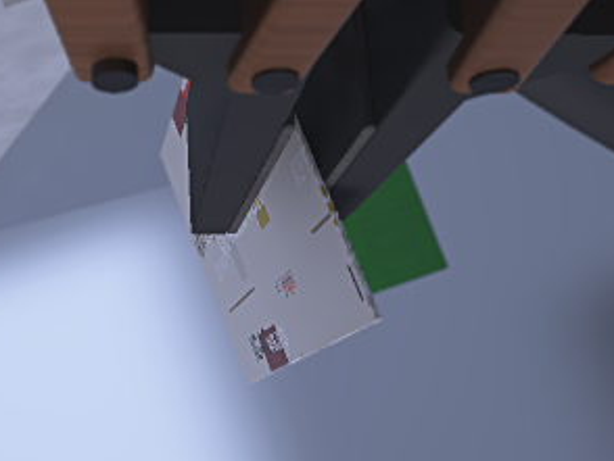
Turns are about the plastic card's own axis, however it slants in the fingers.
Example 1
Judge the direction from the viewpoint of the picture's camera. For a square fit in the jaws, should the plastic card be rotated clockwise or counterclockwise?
Clockwise
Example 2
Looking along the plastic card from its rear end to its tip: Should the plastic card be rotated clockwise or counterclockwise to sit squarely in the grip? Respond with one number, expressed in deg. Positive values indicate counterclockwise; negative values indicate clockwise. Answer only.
-19
